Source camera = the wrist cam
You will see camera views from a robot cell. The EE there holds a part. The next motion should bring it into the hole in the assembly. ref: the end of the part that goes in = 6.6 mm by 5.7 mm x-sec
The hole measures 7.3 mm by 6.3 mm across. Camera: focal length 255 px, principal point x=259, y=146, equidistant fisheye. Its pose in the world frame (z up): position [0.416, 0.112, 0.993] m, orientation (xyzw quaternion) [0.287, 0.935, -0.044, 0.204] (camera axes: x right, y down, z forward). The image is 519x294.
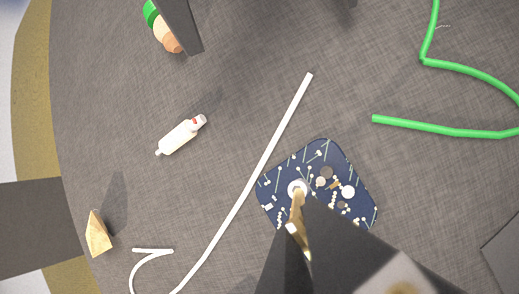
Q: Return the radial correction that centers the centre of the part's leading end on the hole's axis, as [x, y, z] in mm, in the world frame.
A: [1.9, -1.6, 0.0]

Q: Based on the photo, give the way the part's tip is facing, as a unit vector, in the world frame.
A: [0.19, -0.17, -0.97]

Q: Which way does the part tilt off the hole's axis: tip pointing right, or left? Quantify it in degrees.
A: 15° left

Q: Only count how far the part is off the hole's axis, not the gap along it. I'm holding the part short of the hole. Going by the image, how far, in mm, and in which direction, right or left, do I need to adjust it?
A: 2.5 mm, left

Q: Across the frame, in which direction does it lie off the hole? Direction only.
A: right

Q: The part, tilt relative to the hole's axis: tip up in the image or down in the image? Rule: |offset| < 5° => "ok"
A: ok

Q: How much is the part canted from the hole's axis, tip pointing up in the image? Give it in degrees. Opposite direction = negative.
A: 2

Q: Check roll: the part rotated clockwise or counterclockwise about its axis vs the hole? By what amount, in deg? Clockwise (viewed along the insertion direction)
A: 1° clockwise

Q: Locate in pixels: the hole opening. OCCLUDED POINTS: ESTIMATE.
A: x=297, y=190

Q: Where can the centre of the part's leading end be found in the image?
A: x=298, y=193

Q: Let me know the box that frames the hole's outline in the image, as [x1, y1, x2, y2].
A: [291, 185, 302, 195]

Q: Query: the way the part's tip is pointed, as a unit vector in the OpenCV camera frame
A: [0.16, -0.06, 0.98]

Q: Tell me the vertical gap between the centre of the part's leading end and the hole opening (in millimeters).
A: 4.9

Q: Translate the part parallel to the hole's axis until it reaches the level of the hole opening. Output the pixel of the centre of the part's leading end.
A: x=301, y=191

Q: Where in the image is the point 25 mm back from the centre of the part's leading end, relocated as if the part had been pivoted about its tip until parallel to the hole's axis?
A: x=285, y=203
